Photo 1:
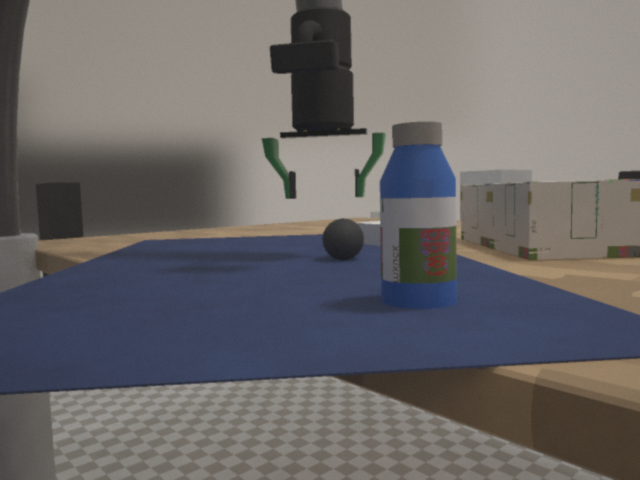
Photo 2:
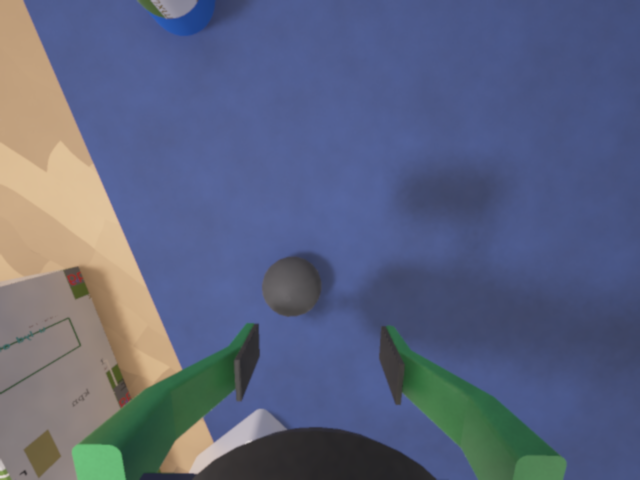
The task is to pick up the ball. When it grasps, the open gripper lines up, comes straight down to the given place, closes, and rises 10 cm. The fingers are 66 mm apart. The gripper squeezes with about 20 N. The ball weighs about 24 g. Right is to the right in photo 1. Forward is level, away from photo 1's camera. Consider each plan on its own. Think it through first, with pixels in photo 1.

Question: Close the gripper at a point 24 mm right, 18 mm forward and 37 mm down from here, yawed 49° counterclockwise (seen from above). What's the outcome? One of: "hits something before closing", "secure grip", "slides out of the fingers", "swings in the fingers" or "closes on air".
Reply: Open fingertips: (323, 233) and (369, 229)
Their height above the table: 26 mm
Way in: a finger hits the ball at (328, 226).
Answer: hits something before closing

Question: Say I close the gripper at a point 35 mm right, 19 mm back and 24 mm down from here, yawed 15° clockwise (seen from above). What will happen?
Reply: Open fingertips: (330, 221) and (391, 221)
Their height above the table: 39 mm
Way in: clear.
The fingers overlap it by 3 mm from their tips.
They meet a corner or a slope.
That's too steep for friction to hold.
Answer: It slips out as the fingers close.

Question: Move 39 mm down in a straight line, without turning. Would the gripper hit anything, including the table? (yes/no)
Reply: Path of the gripper's tip: (324, 198) to (325, 235)
Height above the table: 63 mm to 24 mm
After 26 mm, a finger hits the ball at (356, 223).
Answer: yes

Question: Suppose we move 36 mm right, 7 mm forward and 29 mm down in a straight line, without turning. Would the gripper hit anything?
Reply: Path of the gripper's tip: (324, 198) to (358, 224)
Height above the table: 63 mm to 34 mm
Nothing is in the way.
Answer: No.

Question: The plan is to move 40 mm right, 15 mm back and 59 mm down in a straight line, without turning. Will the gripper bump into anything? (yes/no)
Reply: Path of the gripper's tip: (324, 198) to (365, 254)
Height above the table: 63 mm to 4 mm
After 56 mm, a finger hits the ball at (323, 238).
Answer: yes

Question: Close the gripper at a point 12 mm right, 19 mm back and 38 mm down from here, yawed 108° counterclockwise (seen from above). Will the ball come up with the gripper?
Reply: Open fingertips: (333, 233) and (343, 238)
Their height above the table: 25 mm
Way in: clear.
The fingers overlap it by 17 mm from their tips.
Width at the pads: 40 mm
Once gripped, the pads press on it about 10° from head-on.
Weight: about 24 g
Center of mass: (343, 239), 5 mm horizontally from the middle of where it's gripped
The pads can hold that.
Answer: Yes

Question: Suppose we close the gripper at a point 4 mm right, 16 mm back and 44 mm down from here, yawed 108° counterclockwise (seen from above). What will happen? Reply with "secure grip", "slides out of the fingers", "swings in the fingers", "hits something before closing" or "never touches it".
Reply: Open fingertips: (325, 238) and (334, 244)
Their height above the table: 19 mm
Way in: clear.
The fingers overlap it by 23 mm from their tips.
Width at the pads: 41 mm
Once gripped, the pads press on it about 20° from head-on.
Weight: about 24 g
Center of mass: (343, 239), 12 mm horizontally from the middle of where it's gripped
The pads can hold that.
Answer: secure grip

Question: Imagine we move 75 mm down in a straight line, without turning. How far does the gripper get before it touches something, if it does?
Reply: Path of the gripper's tip: (324, 198) to (326, 269)
Height above the table: 63 mm to -12 mm
After 27 mm, a finger hits the ball at (356, 223).
Answer: About 27 mm
